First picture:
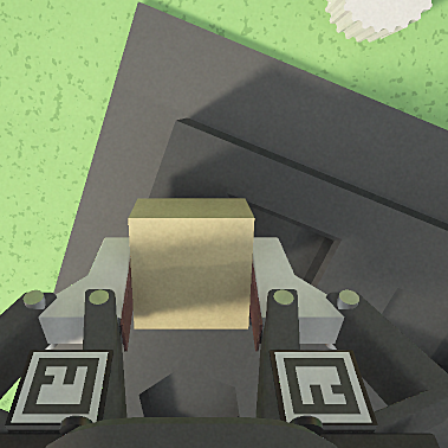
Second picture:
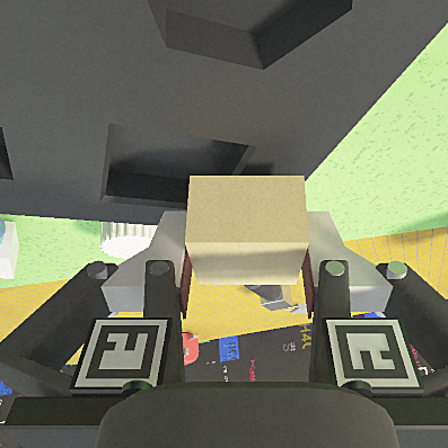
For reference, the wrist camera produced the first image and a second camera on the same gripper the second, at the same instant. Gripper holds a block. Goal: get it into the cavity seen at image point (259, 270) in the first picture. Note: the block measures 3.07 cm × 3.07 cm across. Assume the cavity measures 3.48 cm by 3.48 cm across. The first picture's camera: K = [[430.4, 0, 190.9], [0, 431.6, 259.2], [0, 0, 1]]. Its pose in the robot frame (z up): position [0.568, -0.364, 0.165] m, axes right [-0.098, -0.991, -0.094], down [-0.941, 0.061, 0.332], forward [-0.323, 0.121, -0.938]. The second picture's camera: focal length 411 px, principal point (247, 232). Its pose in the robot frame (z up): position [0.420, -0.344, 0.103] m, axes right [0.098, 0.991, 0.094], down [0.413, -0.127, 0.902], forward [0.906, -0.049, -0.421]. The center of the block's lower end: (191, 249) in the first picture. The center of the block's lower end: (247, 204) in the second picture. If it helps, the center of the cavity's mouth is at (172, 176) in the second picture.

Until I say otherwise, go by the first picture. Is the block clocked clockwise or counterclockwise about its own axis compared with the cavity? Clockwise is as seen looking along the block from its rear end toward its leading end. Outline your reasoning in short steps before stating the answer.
Across its leading end, its midline runs from (140, 249) to (242, 249)
Matched to the cavity, that would run from (142, 231) to (238, 266)
So it's rolled about 21° counterclockwise
Answer: Counterclockwise

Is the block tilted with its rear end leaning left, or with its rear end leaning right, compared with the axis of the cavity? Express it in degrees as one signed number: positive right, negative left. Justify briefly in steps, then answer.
Leading end at (191, 249)
20 mm back along its center line: (191, 276)
If it were straight, that would be at (184, 273)
The difference has a component of 7.4 px right
At about 3.89 px/mm, that's 7.4 / 3.89 = 1.9 mm
Its rear end leans asin(1.9 / 20) = 5° that way, so its leading end points left
Answer: 5

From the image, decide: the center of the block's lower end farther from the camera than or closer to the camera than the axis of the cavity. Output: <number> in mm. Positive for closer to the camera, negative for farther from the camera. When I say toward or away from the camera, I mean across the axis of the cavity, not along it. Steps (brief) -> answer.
The first picture: leading end at (191, 249), cavity at (259, 270)
The second picture: leading end at (247, 204), cavity at (172, 176)
Let g be the gap along the axis, d the offset away from the first picture's camera, and s the offset to the right in the first picture
s ≈ -21.1 mm
In the first picture it looks -9.1 mm out along the axis: 0.36 g + 0.91 d + 0.2 s = -9.1
In the second picture it looks 8.6 mm out along the axis: 0.84 g - 0.54 d + 0.07 s = 8.6
Solving: g = 6.8 mm, d = -8.1 mm
Answer: 8.1

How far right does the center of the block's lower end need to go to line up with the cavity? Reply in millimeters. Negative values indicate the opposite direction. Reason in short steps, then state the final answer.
Leading end at (191, 249), cavity at (259, 270)
Gap along the axis ≈ 6.8 mm
Pushed straight in, it lands at (193, 242)
Its miss has a component of 67.2 px left
Scale that way ≈ 3.18 px/mm
Offset = 67.2 / 3.18 = 21.1 mm
Answer: 21.1

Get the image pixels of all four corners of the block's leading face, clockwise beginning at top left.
(137, 198), (245, 198), (240, 295), (142, 295)

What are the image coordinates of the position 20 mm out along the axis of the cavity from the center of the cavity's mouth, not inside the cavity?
(263, 296)

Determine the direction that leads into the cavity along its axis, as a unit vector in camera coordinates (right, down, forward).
[0.09, -0.33, 0.94]

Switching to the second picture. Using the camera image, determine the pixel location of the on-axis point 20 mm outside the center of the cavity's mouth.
(173, 238)

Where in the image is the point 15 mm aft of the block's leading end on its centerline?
(247, 249)

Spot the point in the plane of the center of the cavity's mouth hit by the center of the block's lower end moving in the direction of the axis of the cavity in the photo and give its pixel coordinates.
(244, 185)

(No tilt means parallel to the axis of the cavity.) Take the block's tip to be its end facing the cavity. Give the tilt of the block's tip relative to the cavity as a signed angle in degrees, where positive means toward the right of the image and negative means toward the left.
+5°

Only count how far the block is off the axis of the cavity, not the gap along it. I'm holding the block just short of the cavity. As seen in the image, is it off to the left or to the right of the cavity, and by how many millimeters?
To the right, 21.3 mm

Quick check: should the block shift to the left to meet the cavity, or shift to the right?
It should shift to the left.
